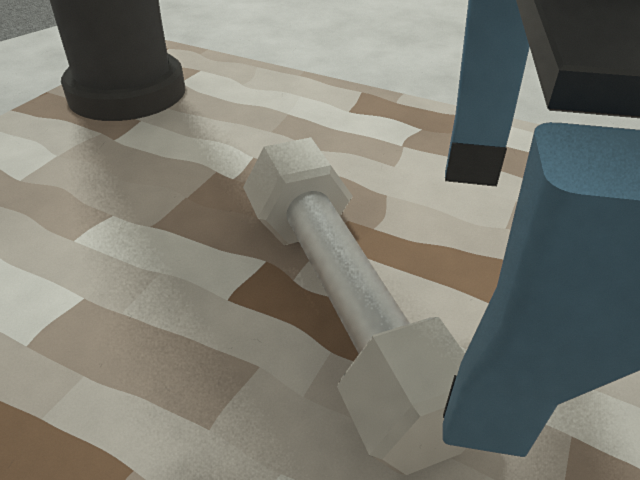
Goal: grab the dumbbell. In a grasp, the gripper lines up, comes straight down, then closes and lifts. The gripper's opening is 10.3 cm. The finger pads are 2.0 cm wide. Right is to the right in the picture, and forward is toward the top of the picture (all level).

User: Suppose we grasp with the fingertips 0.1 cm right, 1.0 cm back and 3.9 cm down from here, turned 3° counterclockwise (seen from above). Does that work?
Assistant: No.
